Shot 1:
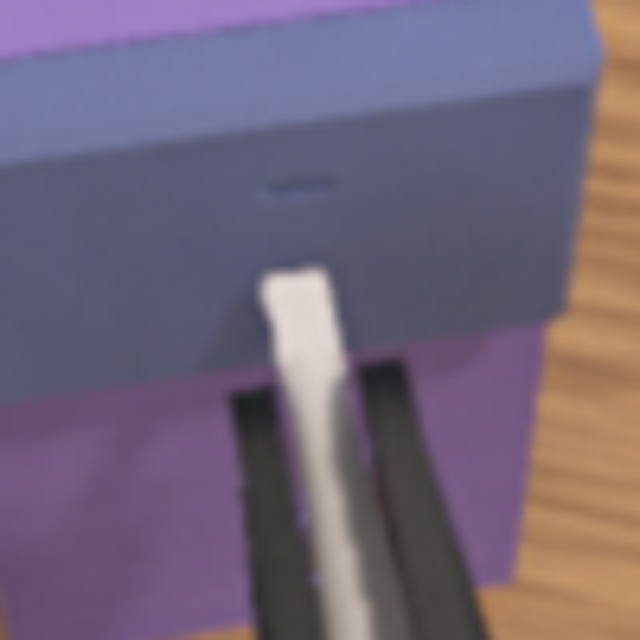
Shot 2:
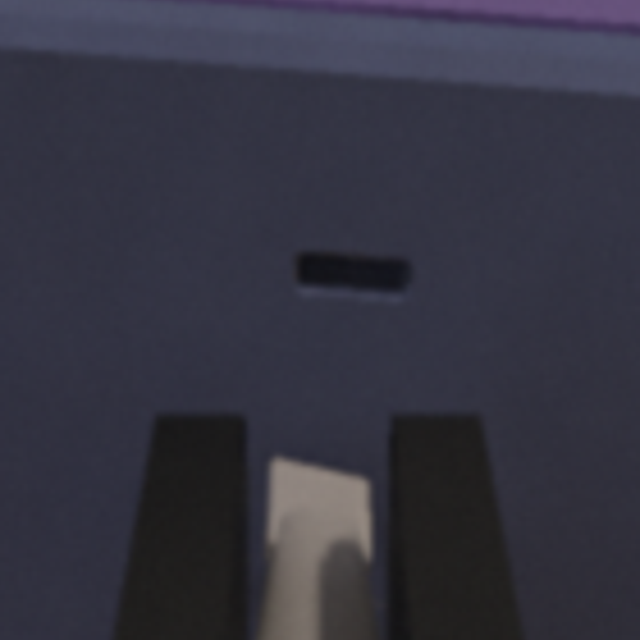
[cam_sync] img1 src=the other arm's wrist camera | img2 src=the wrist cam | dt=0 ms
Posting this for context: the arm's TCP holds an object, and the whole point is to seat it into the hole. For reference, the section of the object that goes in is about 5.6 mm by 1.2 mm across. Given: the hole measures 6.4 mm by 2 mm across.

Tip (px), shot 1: [293, 277]
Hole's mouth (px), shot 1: [298, 189]
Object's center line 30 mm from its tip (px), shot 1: [359, 589]
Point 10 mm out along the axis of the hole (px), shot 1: [315, 288]
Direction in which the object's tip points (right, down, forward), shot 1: [-0.21, -0.82, 0.53]
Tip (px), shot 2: [318, 478]
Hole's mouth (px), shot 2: [352, 275]
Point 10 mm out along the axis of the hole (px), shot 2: [347, 327]
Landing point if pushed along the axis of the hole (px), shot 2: [319, 463]
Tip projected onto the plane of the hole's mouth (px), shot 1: [289, 253]
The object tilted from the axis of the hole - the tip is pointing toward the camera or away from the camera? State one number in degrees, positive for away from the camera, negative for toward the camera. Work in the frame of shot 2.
-3
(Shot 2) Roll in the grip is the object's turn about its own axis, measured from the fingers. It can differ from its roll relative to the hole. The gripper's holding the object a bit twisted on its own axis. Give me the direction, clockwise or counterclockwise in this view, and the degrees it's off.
Clockwise, 15°
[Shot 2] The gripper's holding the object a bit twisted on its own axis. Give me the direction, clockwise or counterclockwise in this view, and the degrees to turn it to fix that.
Counterclockwise, 15°
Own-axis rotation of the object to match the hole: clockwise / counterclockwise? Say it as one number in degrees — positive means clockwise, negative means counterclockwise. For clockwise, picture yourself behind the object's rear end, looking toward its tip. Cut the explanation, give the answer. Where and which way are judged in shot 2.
-11
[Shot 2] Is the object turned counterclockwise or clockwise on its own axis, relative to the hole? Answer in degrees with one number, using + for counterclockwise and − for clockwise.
-11
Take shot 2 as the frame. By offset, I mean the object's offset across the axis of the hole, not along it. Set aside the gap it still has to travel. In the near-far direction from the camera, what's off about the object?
It's too far from the camera.
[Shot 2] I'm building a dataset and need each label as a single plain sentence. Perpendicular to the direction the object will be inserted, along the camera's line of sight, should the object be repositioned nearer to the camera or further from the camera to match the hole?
It should be repositioned nearer to the camera.
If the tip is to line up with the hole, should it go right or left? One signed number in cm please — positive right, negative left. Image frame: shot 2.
0.07
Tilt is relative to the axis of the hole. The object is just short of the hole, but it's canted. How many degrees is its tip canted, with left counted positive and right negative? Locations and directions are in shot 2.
+3°
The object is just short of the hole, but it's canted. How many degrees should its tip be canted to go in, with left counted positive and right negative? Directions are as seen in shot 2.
-3°
